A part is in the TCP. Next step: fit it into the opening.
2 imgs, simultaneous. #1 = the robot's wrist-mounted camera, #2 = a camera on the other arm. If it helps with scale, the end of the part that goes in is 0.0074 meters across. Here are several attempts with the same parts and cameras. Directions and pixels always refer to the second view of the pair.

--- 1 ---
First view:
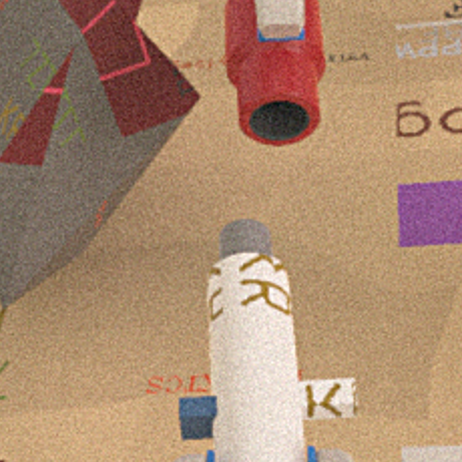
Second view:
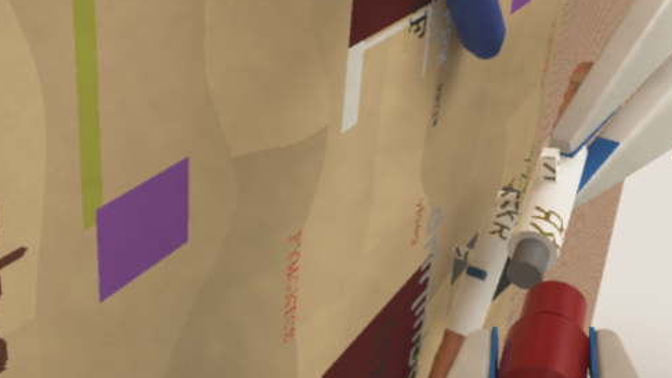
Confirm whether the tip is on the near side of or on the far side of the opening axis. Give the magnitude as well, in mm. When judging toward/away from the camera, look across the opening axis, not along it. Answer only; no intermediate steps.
Far side, 7.0 mm
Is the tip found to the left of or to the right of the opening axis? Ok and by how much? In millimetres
Left, 7.0 mm
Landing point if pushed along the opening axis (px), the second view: (512, 323)

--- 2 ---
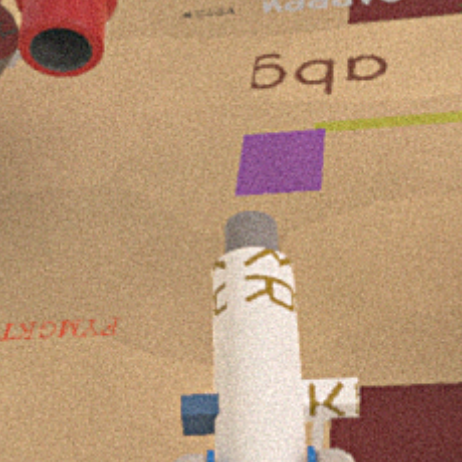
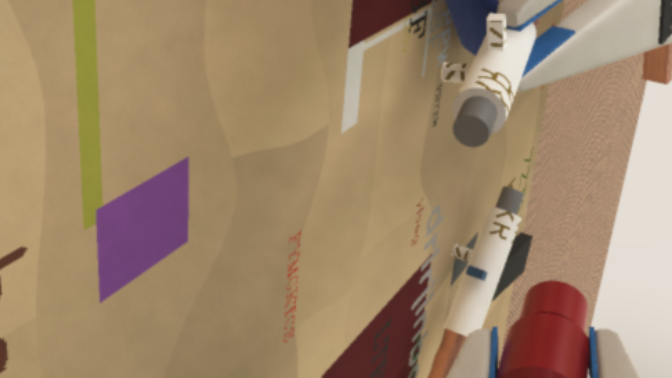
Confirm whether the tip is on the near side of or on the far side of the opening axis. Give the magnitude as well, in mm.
Near side, 19.7 mm
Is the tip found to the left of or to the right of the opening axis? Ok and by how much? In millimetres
Left, 24.4 mm
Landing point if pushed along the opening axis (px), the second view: (449, 182)

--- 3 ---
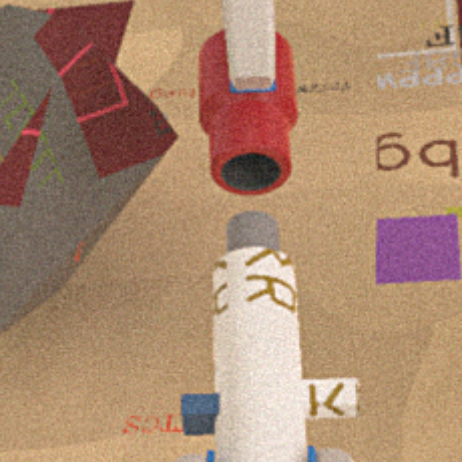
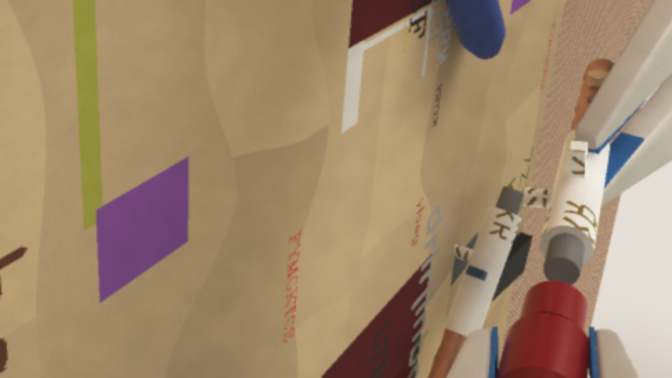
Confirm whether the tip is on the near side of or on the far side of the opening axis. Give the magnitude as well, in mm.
Far side, 0.2 mm
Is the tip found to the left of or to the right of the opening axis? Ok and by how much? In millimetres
Left, 0.1 mm
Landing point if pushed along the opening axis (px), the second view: (555, 305)

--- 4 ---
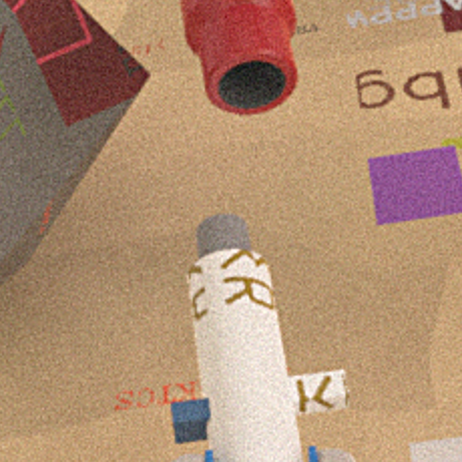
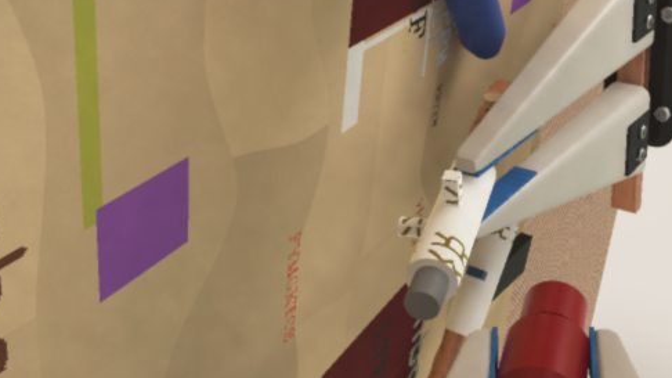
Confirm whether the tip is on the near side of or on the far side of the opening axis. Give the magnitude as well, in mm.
Far side, 11.5 mm
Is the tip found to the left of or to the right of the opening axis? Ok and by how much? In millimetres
Left, 24.1 mm
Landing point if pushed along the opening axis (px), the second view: (419, 312)

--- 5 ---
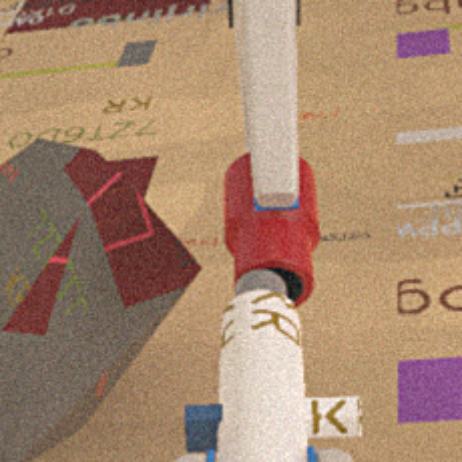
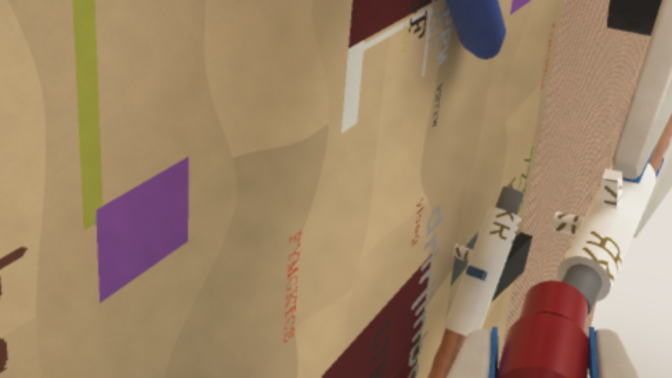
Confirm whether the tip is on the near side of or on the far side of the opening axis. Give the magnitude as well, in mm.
Far side, 1.7 mm
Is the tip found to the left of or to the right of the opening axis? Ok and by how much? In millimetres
Right, 2.9 mm
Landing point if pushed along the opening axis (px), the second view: (570, 314)
